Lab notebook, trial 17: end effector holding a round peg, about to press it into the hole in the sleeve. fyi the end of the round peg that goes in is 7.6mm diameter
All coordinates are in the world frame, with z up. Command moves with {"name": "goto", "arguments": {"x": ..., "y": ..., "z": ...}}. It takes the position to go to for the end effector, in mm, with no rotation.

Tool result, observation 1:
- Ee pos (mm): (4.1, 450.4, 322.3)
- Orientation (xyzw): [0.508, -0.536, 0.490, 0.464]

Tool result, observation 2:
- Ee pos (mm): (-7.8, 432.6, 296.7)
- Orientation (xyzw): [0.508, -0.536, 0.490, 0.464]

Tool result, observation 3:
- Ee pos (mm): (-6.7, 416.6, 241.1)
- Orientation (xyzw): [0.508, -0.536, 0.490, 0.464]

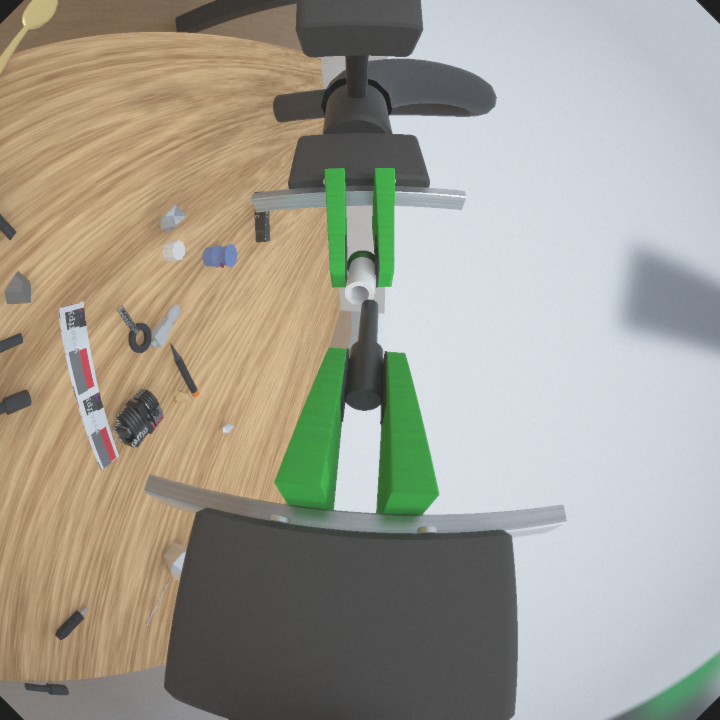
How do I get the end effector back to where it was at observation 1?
{"name": "goto", "arguments": {"x": 4.1, "y": 450.4, "z": 322.3}}
